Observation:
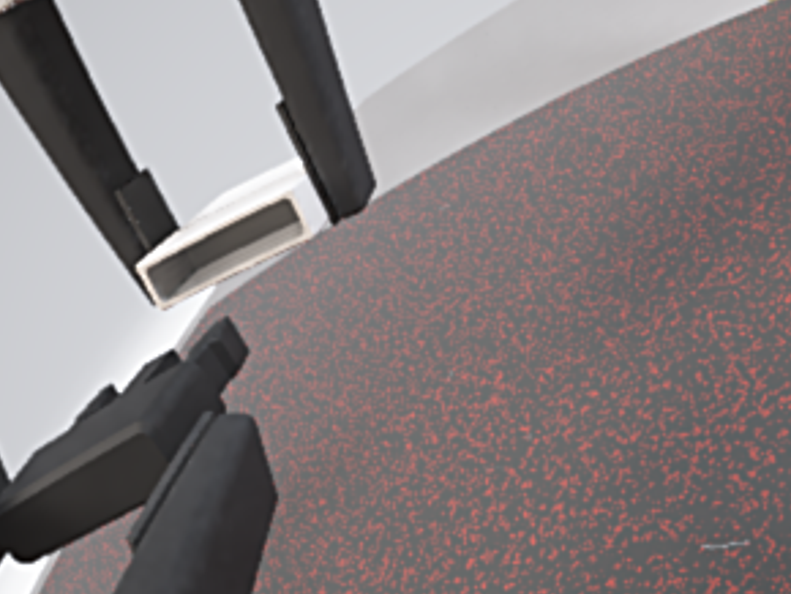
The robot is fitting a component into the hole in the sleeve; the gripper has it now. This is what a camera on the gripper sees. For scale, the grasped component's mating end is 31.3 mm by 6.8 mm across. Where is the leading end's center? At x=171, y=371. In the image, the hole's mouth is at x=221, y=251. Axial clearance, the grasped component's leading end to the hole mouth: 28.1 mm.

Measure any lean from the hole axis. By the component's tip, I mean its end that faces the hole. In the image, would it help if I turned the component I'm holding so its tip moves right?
No
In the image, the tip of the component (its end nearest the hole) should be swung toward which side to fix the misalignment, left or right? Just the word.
left
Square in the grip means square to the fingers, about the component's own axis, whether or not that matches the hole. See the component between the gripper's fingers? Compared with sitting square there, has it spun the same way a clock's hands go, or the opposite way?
It has spun the opposite way to a clock's hands, by 19°.
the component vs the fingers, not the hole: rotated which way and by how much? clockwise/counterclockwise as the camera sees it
counterclockwise, 19°
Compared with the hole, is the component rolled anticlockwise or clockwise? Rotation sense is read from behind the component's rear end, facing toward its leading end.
Anticlockwise
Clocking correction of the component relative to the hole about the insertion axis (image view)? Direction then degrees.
CW 3 deg
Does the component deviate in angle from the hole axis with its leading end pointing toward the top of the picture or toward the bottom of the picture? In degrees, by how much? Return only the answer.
1 degree up
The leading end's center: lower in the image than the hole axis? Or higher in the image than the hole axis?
Lower
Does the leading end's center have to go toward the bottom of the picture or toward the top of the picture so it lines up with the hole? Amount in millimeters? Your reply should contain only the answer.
9.6 mm up
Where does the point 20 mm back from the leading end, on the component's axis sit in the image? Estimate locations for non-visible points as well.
x=118, y=441
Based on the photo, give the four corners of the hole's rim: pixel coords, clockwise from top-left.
x=143, y=269, x=288, y=194, x=307, y=233, x=162, y=304
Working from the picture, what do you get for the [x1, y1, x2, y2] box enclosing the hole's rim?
[143, 194, 307, 304]
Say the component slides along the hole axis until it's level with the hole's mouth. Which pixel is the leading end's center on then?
x=228, y=301
